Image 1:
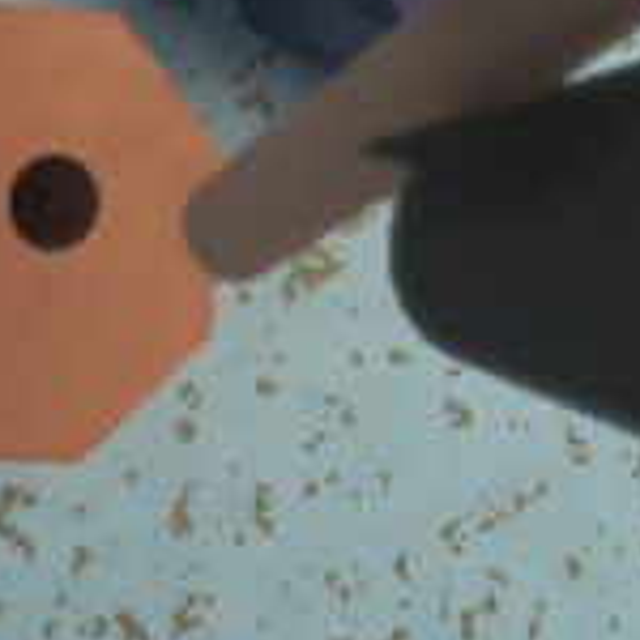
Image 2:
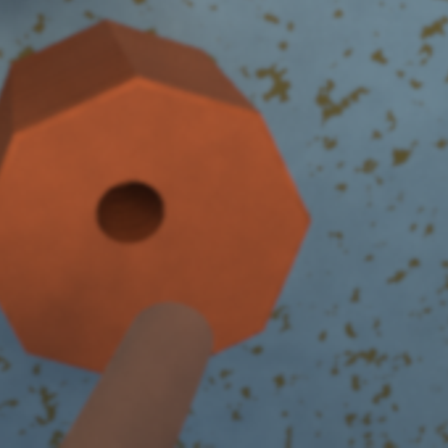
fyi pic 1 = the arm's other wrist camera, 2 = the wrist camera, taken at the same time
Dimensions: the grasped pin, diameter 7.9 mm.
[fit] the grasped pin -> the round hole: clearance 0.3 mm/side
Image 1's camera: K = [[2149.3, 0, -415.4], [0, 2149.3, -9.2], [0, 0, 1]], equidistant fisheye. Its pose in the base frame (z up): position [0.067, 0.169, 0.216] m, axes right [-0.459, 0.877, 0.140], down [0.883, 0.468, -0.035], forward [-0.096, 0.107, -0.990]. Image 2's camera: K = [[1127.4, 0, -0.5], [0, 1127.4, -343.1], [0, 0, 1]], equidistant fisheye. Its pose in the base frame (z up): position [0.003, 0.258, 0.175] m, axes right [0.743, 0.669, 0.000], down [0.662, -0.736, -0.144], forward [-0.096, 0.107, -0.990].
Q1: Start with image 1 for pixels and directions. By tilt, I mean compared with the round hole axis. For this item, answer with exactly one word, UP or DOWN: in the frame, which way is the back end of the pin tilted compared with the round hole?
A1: UP
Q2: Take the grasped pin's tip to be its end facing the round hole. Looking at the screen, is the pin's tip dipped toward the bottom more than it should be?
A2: Yes
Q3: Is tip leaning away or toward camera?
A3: away
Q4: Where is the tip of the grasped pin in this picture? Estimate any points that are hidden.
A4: (229, 231)
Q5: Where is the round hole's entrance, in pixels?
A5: (54, 202)
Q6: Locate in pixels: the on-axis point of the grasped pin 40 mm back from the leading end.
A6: (486, 45)
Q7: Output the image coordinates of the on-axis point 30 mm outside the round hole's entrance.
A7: (197, 226)
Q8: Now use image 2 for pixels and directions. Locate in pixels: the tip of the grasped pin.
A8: (172, 335)
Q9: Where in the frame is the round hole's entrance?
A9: (130, 212)
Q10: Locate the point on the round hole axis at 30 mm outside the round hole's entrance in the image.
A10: (164, 312)
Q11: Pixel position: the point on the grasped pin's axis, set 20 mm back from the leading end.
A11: (124, 436)
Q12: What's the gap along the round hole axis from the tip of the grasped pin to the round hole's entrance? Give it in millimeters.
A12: 35.5 mm
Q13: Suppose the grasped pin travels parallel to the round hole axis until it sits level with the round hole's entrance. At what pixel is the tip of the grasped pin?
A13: (130, 212)
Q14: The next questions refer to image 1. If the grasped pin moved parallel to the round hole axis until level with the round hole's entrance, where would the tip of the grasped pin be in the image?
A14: (54, 202)
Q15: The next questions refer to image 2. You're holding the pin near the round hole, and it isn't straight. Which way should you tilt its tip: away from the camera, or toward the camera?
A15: toward
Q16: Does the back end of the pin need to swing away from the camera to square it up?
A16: Yes
